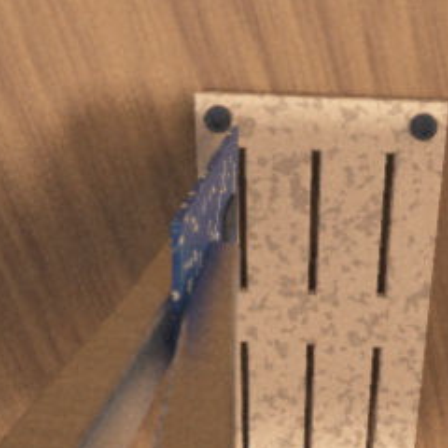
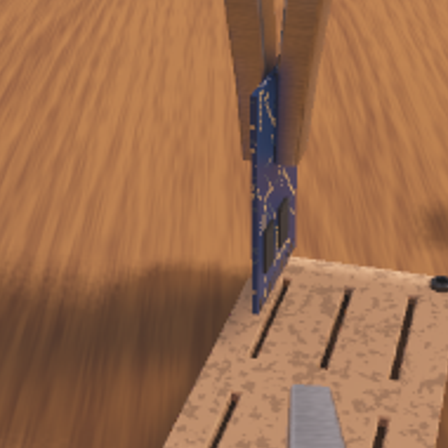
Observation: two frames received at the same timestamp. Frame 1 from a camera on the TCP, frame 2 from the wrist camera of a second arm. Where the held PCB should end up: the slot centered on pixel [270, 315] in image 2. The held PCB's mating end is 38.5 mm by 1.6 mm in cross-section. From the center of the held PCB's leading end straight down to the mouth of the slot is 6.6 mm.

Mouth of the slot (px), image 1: (241,223)
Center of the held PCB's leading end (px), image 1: (234,205)
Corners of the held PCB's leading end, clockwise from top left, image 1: (232,125), (239,126), (236,278), (230,278)
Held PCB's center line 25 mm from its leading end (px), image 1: (214,249)
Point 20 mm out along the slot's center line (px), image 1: (230,260)
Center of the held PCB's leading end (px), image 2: (275,279)
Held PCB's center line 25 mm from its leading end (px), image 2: (275,193)
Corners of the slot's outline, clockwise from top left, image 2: (283,277), (290,278), (256,357), (247,356)
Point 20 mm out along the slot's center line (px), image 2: (272,249)
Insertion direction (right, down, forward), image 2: [-0.03, 0.83, 0.56]
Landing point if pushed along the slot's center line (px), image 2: (274,299)
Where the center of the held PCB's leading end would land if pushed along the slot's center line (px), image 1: (238,194)
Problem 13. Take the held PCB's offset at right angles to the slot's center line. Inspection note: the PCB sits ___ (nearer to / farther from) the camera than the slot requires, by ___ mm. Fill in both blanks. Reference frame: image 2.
Farther from, 7.6 mm
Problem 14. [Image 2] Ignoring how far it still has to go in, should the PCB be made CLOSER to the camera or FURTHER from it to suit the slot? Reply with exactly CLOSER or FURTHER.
CLOSER
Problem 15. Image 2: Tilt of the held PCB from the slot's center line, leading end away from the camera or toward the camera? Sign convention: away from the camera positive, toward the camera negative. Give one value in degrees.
-2
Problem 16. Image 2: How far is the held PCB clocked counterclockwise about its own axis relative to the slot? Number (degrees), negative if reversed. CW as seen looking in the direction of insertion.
-1
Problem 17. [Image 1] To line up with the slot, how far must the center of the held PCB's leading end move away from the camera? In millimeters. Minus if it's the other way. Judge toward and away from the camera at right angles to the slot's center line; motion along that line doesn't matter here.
7.0
